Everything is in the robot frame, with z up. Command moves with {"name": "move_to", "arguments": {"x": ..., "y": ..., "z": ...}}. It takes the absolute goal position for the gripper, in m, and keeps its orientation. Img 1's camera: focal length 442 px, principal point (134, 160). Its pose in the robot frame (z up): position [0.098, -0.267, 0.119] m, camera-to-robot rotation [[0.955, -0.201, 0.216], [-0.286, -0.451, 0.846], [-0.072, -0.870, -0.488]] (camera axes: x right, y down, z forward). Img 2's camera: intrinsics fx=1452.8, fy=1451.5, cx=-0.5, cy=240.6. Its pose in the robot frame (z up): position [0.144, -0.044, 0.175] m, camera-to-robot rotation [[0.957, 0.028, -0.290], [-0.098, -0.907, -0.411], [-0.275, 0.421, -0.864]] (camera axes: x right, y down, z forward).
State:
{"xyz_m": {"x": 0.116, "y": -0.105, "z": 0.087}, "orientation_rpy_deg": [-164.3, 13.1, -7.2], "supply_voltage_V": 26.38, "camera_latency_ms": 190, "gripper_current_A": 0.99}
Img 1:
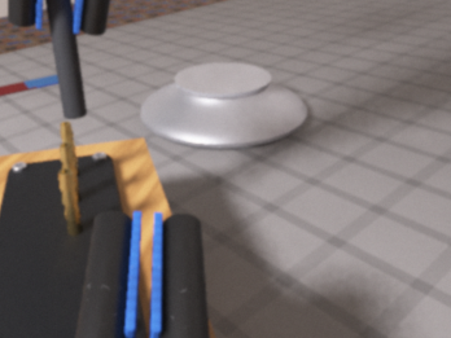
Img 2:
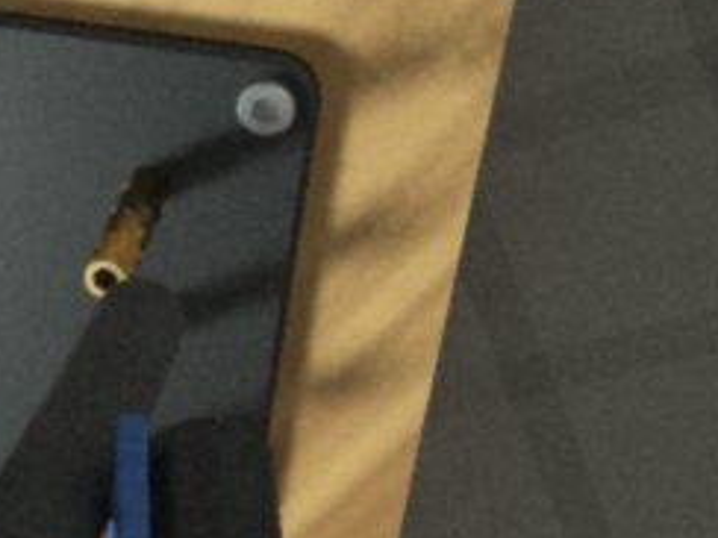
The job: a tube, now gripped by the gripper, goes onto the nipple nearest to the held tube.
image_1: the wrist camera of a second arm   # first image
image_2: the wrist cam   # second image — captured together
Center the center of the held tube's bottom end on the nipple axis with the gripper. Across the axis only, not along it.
{"name": "move_to", "arguments": {"x": 0.112, "y": -0.103, "z": 0.087}}
